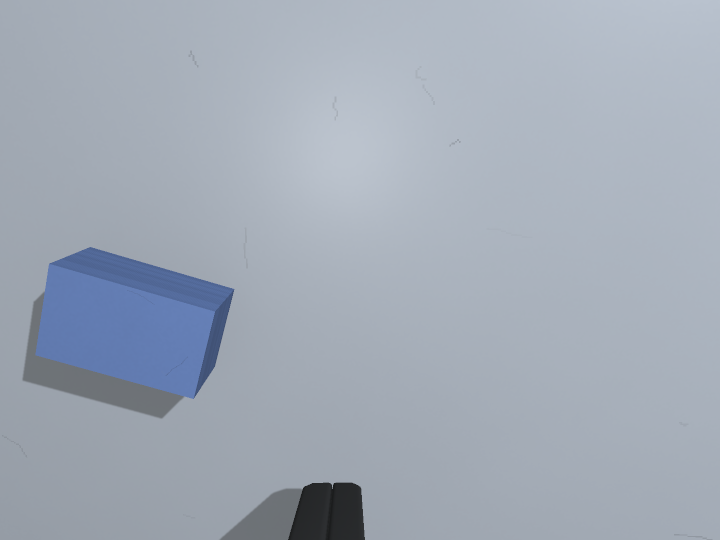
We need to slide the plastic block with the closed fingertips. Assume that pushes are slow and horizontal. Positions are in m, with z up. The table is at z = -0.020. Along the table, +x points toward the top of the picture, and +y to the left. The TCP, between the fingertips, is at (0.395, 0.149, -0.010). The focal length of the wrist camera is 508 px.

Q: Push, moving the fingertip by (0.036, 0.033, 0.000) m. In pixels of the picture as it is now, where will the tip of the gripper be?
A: (178, 345)

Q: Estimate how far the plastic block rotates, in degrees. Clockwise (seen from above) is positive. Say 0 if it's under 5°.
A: 0
